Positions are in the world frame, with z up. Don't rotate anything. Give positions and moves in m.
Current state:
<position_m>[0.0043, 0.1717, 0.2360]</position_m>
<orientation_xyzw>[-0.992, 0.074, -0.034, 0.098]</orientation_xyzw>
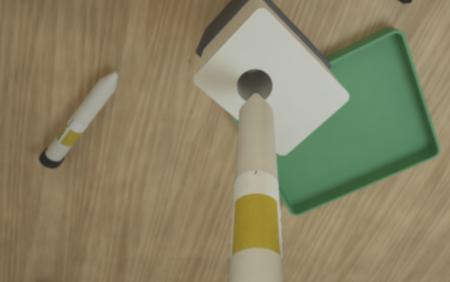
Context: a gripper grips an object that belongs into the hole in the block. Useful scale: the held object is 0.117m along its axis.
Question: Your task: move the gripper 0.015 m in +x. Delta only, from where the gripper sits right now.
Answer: [0.0150, 0.0000, 0.0000]
